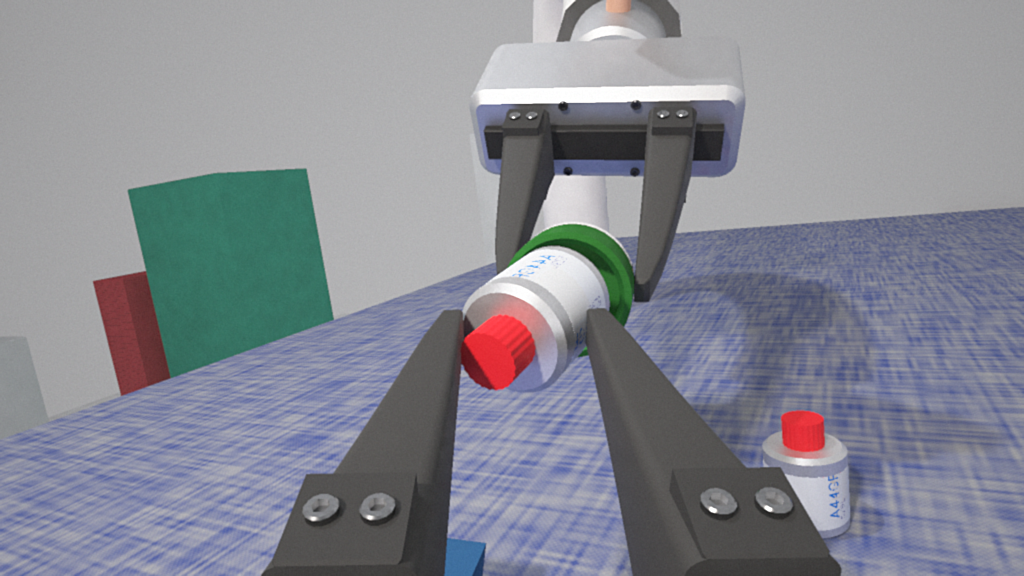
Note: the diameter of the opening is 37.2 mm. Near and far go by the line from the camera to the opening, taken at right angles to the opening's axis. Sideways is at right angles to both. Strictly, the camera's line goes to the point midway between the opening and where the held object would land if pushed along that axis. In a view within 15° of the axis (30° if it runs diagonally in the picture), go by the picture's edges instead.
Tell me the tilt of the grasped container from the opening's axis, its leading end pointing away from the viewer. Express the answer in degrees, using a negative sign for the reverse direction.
-14.0

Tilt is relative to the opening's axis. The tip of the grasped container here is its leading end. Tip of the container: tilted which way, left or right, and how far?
9.0° to the right

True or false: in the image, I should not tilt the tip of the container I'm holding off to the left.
False

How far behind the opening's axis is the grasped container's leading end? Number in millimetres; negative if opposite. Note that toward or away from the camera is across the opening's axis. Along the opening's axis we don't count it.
-4

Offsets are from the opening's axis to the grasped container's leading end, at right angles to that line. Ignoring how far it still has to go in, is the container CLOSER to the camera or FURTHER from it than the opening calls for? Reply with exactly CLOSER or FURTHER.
CLOSER

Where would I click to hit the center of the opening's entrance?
(565, 296)

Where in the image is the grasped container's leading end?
(562, 293)

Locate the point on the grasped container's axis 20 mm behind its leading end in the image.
(535, 317)

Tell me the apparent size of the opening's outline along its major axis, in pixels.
106 px

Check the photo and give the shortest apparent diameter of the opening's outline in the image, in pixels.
100 px

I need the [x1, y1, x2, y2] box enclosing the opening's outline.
[514, 244, 618, 346]

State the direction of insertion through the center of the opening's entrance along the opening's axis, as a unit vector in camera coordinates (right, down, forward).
[0.24, -0.25, 0.94]

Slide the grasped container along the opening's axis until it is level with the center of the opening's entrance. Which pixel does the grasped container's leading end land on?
(567, 285)
